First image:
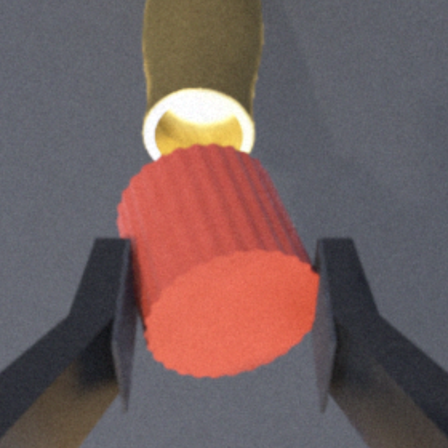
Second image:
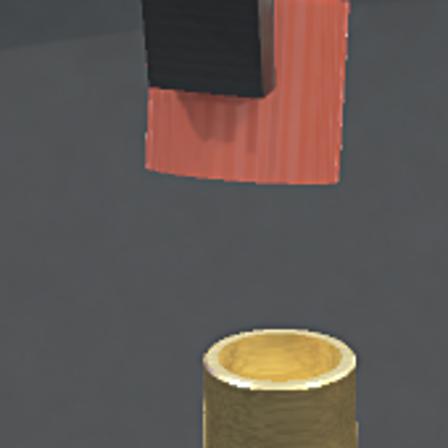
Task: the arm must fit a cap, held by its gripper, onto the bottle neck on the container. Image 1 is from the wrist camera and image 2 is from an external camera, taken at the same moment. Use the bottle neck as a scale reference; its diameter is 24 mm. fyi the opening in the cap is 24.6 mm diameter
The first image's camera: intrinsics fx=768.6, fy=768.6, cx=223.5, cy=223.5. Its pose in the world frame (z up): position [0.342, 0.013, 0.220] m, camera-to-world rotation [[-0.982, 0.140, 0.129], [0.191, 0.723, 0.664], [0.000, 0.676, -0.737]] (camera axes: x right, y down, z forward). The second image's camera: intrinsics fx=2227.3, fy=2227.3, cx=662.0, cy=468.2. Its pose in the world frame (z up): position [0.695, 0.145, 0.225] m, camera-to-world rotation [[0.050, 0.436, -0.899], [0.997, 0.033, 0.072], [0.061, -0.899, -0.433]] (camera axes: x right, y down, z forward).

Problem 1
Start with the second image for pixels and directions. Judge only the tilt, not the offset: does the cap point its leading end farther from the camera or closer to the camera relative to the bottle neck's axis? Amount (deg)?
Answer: Closer, 14°
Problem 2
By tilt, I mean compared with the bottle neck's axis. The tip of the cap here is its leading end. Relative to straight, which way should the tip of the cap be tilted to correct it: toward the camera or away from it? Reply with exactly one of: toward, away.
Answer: away
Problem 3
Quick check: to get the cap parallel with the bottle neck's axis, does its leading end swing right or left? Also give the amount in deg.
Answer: Right, 4°
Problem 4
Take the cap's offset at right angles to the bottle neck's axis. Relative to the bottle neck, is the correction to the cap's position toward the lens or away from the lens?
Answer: Toward the lens
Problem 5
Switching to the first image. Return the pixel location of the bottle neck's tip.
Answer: (198, 137)
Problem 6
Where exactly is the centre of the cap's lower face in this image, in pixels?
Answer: (196, 208)
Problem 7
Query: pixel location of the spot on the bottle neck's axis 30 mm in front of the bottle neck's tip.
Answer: (194, 232)
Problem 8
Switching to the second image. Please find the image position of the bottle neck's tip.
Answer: (280, 356)
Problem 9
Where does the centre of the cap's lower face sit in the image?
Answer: (242, 173)
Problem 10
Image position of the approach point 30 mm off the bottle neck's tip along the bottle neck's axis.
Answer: (277, 176)
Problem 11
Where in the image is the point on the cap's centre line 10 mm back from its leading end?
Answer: (246, 108)
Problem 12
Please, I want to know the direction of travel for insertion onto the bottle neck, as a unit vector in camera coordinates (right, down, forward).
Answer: [-0.06, 0.90, 0.43]
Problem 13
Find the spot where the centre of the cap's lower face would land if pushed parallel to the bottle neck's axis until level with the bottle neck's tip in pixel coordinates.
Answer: (246, 351)
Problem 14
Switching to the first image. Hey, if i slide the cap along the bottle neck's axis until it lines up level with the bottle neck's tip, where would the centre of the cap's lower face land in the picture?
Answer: (200, 115)
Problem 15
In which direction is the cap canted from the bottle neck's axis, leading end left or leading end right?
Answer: Left
